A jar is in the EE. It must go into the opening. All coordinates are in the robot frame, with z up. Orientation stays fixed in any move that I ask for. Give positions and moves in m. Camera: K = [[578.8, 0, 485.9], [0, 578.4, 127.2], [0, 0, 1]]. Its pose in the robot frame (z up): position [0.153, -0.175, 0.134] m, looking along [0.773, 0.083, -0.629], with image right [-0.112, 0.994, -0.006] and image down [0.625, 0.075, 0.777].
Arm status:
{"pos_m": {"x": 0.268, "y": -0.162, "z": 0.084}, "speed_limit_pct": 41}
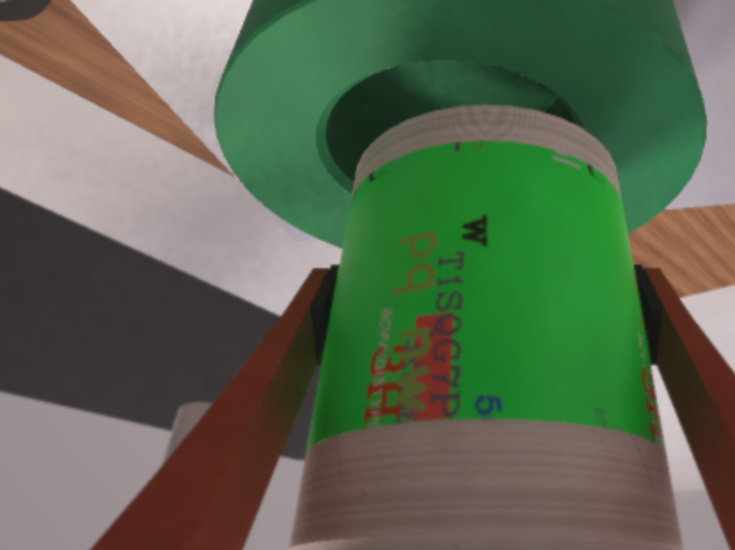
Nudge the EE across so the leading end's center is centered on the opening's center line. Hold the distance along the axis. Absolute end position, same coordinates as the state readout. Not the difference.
{"x": 0.272, "y": -0.170, "z": 0.084}
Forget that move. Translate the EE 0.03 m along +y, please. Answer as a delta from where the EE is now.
{"x": 0.000, "y": 0.030, "z": 0.000}
